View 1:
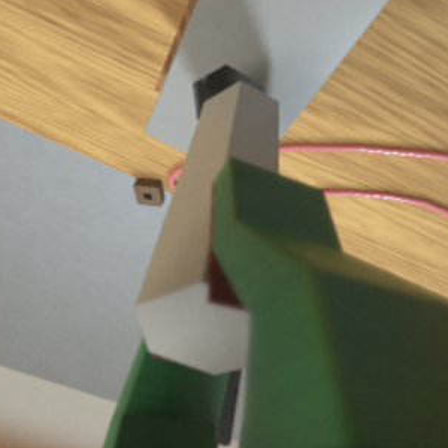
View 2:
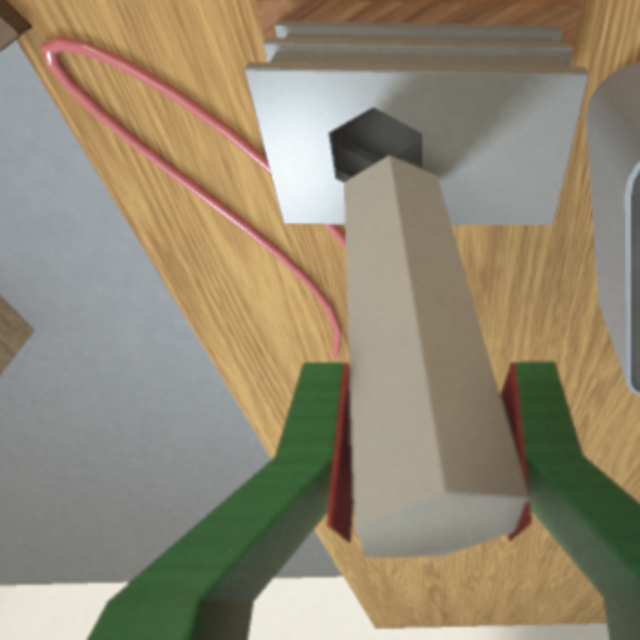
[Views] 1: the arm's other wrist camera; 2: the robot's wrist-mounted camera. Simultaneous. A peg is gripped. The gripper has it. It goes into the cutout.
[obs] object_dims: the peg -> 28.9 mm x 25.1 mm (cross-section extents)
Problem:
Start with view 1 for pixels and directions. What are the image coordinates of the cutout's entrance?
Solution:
(228, 103)
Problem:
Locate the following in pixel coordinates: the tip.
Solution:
(242, 122)
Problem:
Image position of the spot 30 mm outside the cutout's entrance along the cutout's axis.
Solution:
(212, 152)
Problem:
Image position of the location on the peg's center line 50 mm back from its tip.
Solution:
(227, 213)
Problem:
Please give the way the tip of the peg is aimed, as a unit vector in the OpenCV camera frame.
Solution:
[0.11, -0.65, 0.75]
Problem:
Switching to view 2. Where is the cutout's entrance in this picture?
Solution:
(377, 157)
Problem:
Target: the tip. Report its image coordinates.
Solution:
(392, 201)
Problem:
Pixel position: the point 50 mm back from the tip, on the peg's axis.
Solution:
(414, 345)
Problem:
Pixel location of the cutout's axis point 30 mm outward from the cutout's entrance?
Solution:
(367, 220)
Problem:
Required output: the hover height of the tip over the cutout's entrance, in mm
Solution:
14 mm
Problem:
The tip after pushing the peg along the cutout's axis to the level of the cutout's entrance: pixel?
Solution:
(395, 173)
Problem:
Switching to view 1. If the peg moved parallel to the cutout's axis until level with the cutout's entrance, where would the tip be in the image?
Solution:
(247, 100)
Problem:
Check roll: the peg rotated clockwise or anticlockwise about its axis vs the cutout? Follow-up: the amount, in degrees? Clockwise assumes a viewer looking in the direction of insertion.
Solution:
0°
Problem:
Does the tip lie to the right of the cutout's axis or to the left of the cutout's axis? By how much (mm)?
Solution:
right, 7 mm
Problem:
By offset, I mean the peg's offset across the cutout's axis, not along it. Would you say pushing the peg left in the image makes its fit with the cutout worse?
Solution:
No
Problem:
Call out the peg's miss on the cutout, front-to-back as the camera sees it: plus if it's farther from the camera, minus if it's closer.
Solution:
-4 mm
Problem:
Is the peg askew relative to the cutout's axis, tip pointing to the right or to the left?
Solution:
left
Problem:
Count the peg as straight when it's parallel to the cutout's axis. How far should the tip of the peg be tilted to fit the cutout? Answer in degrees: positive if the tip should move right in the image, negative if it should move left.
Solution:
+2°
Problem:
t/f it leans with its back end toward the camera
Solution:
true
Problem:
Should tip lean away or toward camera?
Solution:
toward
